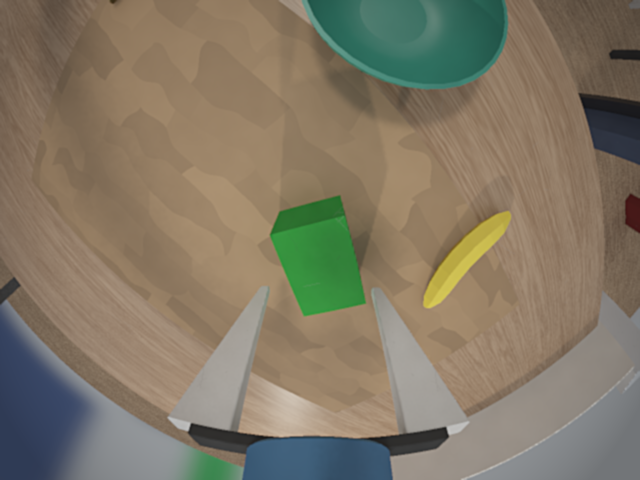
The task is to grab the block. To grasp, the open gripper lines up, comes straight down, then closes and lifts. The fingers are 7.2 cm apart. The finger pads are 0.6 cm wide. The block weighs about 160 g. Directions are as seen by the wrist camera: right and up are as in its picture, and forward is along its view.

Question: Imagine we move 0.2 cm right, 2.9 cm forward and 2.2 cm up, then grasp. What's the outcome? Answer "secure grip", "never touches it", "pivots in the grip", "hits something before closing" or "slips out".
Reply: secure grip
